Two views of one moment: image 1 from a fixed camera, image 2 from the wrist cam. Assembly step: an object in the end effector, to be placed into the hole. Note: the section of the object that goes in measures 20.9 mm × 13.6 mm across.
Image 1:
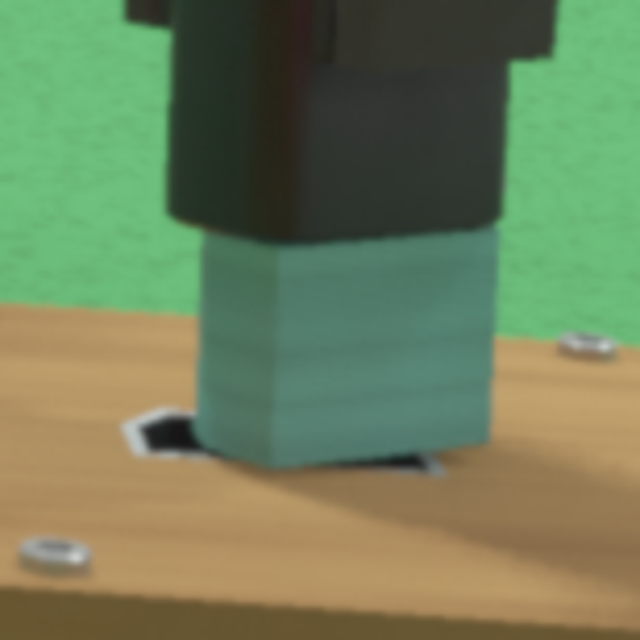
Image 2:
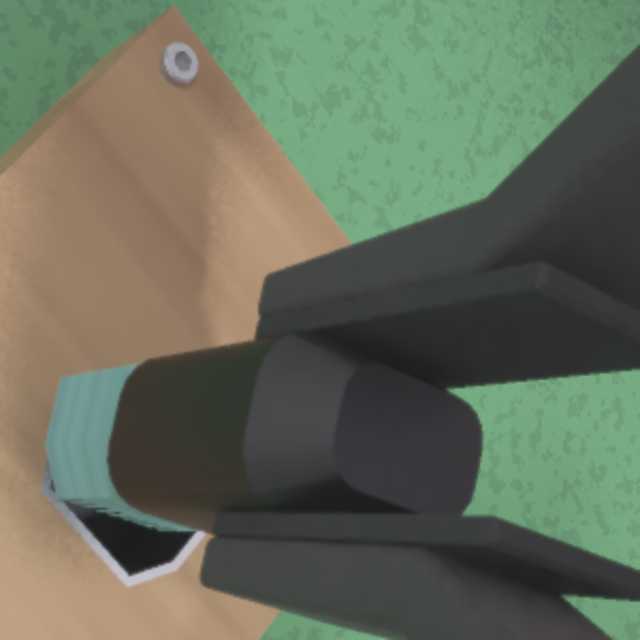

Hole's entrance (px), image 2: (124, 491)
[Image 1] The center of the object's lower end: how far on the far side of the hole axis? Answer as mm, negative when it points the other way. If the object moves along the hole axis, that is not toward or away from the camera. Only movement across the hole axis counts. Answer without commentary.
-1
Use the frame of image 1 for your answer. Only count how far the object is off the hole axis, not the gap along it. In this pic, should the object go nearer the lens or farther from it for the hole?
Farther
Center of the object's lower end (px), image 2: (120, 459)
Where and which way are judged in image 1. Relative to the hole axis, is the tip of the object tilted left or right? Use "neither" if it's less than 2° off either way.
Right
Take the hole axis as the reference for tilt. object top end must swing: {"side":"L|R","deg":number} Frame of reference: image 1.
{"side":"R","deg":3}
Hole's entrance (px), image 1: (277, 440)
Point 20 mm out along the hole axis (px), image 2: (228, 479)
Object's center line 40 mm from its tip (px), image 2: (369, 445)
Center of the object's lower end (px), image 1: (325, 440)
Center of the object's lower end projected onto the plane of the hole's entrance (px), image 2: (117, 459)
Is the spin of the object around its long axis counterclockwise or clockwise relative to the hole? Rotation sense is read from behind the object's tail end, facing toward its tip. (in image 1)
Counterclockwise
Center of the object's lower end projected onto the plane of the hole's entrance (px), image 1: (324, 450)
